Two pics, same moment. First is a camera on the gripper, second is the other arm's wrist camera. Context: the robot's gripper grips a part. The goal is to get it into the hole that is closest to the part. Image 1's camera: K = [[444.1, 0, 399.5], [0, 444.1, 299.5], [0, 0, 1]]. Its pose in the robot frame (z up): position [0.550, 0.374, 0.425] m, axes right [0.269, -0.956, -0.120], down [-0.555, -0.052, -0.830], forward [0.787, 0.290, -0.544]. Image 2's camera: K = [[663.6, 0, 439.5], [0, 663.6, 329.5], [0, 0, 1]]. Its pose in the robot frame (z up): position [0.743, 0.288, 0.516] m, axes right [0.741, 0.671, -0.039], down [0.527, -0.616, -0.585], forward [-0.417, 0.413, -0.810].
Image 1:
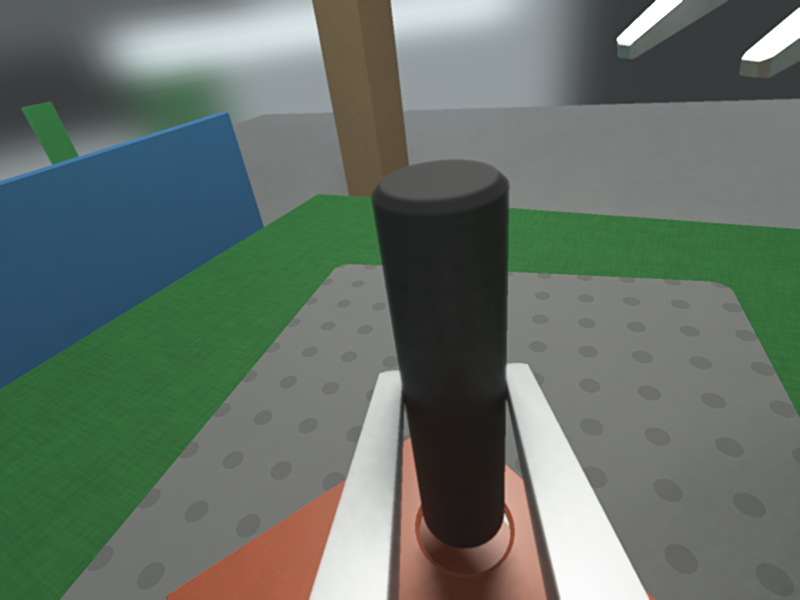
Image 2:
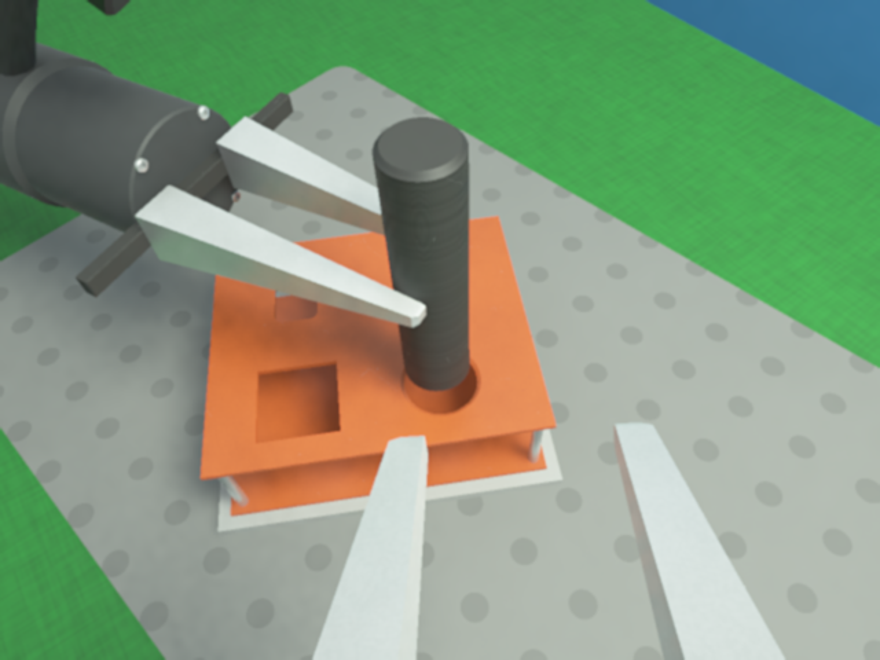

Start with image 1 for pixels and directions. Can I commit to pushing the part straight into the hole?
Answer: Yes. It's lined up and straight, so slide it straight in.
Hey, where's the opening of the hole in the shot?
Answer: (464,524)
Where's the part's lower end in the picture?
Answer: (463,510)
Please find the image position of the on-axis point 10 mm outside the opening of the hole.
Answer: (462,508)
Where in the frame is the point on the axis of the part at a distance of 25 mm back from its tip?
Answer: (459,464)
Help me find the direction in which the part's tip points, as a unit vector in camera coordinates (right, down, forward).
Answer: [0.12, 0.83, 0.54]
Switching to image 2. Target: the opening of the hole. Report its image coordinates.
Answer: (440,380)
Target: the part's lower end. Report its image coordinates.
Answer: (437,365)
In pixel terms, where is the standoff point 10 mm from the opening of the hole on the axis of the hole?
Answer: (439,367)
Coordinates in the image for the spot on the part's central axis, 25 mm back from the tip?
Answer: (434,330)
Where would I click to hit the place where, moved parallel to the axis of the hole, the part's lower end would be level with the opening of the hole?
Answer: (438,379)
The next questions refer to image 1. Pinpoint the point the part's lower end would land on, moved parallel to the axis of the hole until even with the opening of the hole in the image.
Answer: (464,528)
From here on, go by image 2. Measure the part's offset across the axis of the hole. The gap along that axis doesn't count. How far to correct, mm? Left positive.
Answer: -1.0 mm
